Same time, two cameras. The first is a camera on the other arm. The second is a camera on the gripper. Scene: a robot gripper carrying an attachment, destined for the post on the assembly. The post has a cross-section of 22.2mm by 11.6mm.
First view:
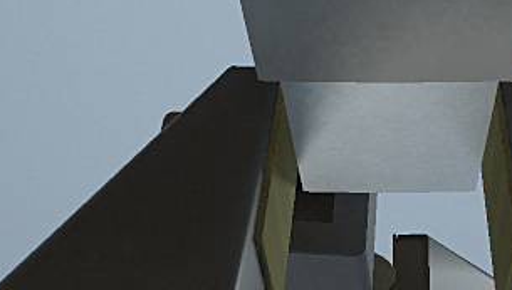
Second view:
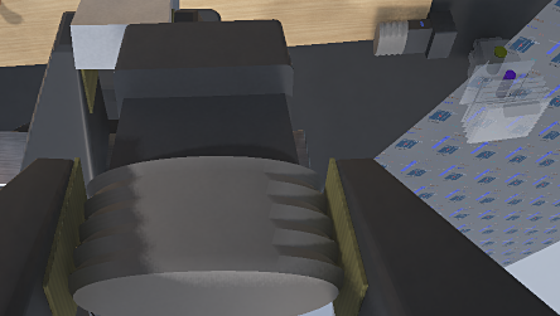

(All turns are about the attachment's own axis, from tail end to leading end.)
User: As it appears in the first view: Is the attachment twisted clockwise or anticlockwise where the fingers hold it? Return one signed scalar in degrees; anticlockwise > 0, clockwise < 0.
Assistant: -2
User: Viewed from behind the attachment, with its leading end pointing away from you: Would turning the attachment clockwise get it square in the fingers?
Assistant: Yes
